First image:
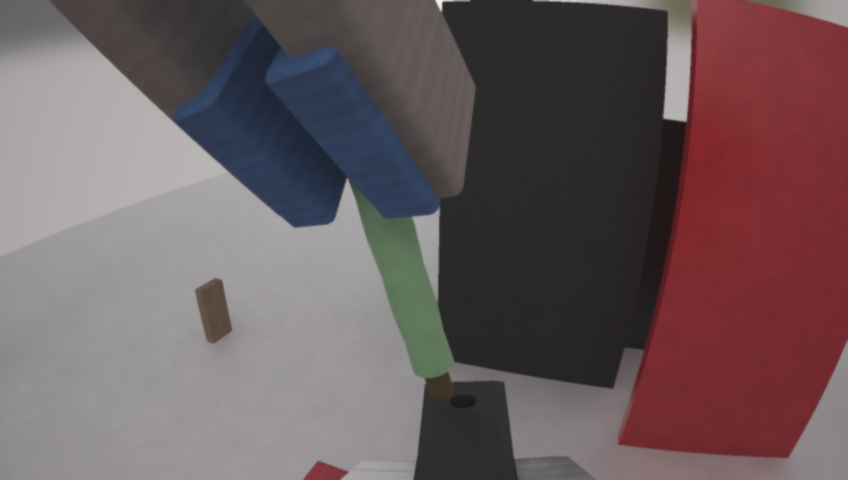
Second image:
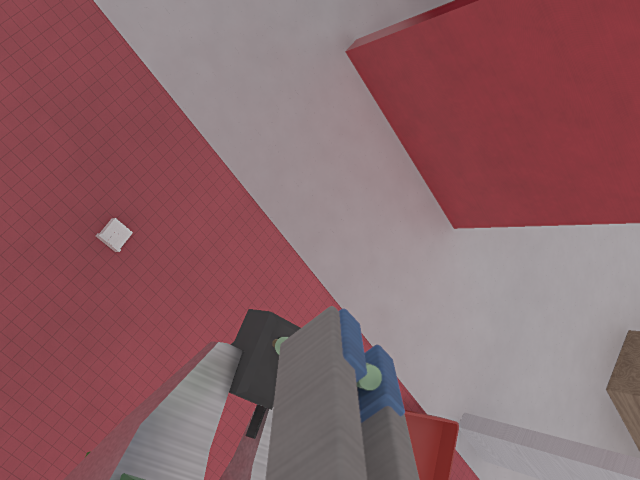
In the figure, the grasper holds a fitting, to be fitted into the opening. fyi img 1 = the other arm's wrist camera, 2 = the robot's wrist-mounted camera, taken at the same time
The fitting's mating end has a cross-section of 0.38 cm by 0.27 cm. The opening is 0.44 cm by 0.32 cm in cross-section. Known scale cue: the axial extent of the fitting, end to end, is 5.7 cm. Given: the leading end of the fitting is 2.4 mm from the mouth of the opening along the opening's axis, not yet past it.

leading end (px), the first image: (443,395)
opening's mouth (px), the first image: (463,400)
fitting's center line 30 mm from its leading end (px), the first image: (388,224)
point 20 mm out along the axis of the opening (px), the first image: (460,292)
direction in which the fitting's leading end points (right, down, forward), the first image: [0.25, 0.88, 0.42]
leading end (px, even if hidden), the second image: (276,343)
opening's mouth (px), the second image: (282,342)
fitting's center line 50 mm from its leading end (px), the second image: (355,372)
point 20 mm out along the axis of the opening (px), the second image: (320,350)
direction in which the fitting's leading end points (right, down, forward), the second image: [-0.42, 0.03, 0.91]
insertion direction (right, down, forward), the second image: [-0.60, 0.03, 0.80]
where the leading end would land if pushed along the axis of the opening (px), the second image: (272,342)
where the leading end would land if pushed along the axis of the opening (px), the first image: (443,406)

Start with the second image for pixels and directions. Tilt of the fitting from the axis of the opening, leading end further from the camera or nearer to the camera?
further

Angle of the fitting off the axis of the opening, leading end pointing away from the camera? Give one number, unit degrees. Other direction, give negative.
11

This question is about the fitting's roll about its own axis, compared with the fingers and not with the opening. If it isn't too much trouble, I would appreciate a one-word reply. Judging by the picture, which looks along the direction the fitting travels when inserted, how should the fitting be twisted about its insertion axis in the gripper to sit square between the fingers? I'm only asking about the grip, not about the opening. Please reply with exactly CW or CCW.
CW

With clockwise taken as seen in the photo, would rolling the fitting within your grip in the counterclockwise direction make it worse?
Yes

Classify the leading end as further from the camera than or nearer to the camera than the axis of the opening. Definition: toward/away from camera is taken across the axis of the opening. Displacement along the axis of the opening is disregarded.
nearer

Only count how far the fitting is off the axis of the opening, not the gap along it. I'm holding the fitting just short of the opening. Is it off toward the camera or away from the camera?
It's off toward the camera.

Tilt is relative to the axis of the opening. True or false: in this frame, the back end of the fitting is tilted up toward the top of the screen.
False

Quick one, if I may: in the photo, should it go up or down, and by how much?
Up, 0.6 mm

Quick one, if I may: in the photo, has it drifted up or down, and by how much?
Down, 0.6 mm

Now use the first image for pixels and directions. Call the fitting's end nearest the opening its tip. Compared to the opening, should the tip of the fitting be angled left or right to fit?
Left.

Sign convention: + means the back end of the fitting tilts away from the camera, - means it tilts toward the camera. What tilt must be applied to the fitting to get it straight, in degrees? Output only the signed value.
+5

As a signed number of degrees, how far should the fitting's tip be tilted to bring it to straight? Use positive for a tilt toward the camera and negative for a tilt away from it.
+5°

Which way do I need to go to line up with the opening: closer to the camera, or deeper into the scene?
Deeper into the scene.
